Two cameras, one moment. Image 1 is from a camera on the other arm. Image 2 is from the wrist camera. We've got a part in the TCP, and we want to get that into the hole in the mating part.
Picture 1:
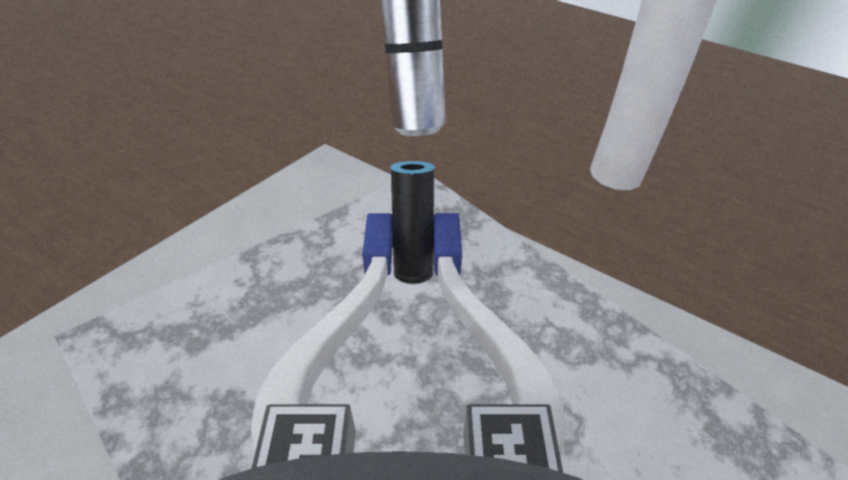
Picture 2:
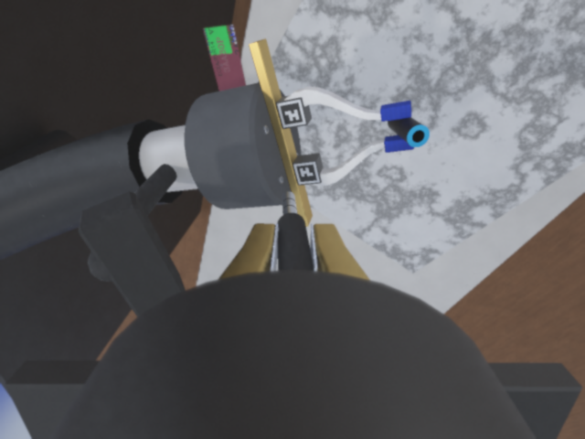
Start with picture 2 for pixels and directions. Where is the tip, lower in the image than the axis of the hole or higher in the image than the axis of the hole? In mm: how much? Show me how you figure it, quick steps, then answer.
Tip at (288,196), hole at (418,136)
Gap along the axis ≈ 24.6 mm
Pushed straight in, it lands at (285,176)
Its miss has a component of 36.9 px down in the image
Scale that way ≈ 1.77 px/mm
Offset = 36.9 / 1.77 = 20.8 mm
Final answer: 20.8 mm lower

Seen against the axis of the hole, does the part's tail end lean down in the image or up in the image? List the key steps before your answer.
Tip at (288,196)
50 mm back along its center line: (294,252)
If it were straight, that would be at (297,259)
The difference has a component of 7.2 px up in the image
At about 2.28 px/mm, that's 7.2 / 2.28 = 3.2 mm
Its tail end leans asin(3.2 / 50) = 4° that way, so its tip points down in the image
Final answer: up
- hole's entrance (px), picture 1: (412,167)
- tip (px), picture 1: (419,131)
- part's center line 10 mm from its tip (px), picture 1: (413,41)
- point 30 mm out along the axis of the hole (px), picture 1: (411,50)
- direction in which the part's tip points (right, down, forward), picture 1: [0.07, 0.91, 0.40]
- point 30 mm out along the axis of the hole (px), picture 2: (444,155)
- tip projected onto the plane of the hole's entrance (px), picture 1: (420,309)

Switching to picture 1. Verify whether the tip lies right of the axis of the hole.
yes

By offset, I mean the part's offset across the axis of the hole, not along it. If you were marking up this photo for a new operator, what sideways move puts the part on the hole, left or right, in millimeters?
Left, 1.2 mm

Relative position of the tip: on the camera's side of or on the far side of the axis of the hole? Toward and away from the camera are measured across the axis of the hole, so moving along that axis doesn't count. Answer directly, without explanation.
camera's side

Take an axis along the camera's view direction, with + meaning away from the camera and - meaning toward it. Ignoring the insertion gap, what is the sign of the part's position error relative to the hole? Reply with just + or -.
-
